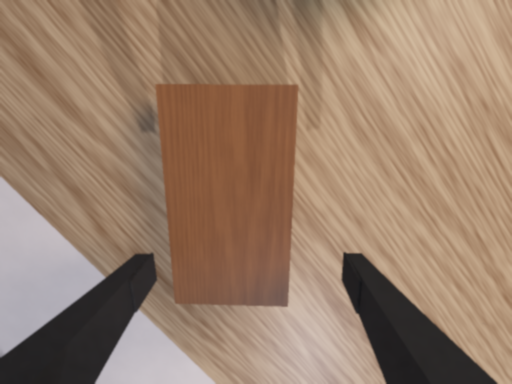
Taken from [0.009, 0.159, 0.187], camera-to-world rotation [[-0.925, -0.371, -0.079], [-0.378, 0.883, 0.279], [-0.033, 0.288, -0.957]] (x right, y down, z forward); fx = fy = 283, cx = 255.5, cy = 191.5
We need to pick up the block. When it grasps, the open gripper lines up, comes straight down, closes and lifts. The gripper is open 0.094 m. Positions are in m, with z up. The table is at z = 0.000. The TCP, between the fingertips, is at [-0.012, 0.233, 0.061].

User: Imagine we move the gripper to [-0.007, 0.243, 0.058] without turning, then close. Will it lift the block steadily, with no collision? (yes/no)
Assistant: no

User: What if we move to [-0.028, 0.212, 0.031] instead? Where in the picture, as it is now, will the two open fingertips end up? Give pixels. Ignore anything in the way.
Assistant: [209, 219] and [370, 218]

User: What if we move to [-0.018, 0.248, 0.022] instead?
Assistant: [180, 256] and [324, 256]

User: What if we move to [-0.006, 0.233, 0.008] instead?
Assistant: [176, 221] and [314, 220]
